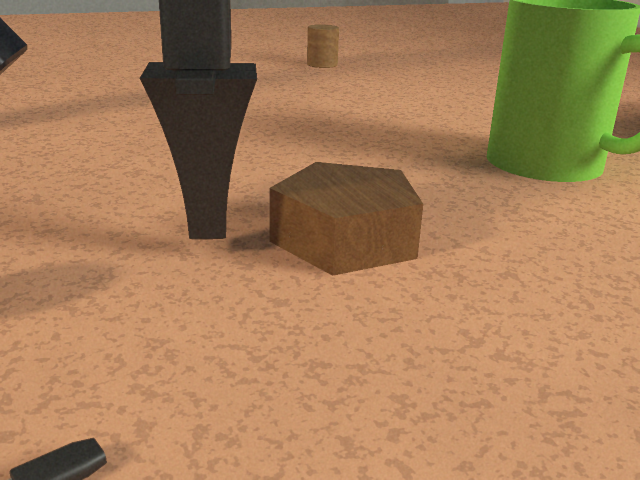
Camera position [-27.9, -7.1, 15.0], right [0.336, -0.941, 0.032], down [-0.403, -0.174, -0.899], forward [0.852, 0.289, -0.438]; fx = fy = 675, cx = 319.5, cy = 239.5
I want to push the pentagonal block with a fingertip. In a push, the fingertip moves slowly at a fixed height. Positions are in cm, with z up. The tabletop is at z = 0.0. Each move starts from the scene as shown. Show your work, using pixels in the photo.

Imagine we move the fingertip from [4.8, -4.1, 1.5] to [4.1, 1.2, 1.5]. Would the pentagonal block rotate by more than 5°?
Center of mass: [347, 213]
Path: [470, 209] to [368, 197]
Looking along the push, its line passes 2.2 cm right of the center of mass.
Pushing on the right turns it counterclockwise.
Answer: Yes

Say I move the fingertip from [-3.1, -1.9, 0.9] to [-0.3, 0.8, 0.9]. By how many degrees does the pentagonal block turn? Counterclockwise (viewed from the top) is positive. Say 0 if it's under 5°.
Center of mass: [347, 213]
Path: [390, 282] to [348, 244]
Looking along the push, its line passes 1.0 cm left of the center of mass.
Pushing on the left turns it clockwise.
Answer: -16
